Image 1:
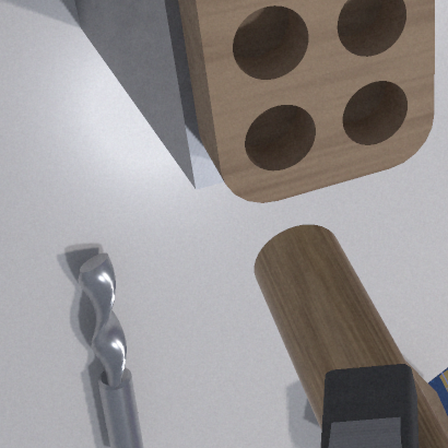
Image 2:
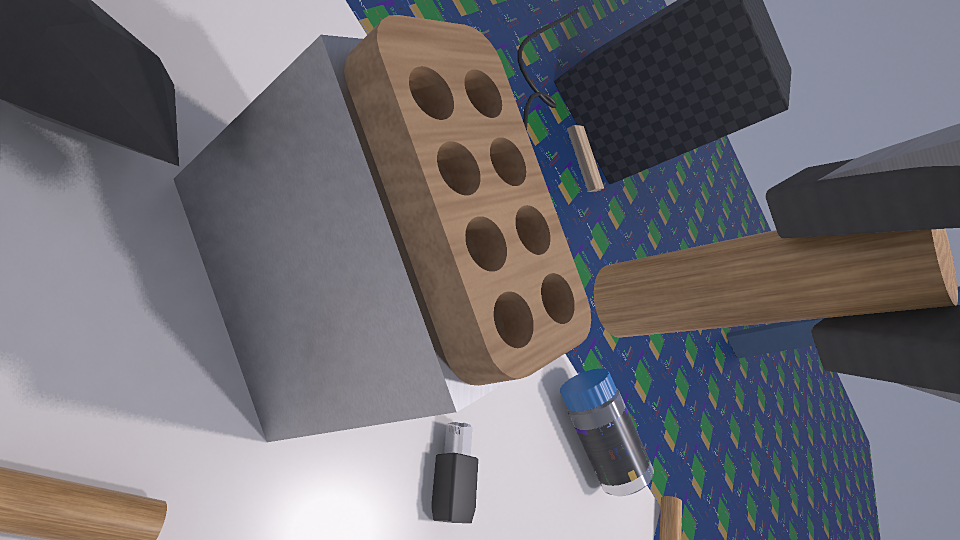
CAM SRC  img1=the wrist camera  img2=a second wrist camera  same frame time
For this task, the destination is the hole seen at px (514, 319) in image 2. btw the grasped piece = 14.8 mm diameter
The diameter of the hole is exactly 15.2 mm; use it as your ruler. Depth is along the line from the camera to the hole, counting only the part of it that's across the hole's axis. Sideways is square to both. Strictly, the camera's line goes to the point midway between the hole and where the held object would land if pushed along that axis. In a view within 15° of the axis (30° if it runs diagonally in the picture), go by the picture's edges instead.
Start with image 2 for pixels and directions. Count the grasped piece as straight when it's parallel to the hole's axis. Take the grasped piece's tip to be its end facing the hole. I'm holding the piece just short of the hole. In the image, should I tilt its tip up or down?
Down
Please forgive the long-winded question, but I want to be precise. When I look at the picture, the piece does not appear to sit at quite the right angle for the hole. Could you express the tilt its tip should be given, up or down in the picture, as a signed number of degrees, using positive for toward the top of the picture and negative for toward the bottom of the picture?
-5°
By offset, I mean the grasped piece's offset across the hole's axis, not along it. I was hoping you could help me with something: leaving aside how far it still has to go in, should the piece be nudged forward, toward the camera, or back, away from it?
back
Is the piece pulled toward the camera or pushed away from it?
pulled
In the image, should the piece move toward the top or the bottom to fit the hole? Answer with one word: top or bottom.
top
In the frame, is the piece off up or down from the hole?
down
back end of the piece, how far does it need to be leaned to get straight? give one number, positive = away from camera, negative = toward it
+2°
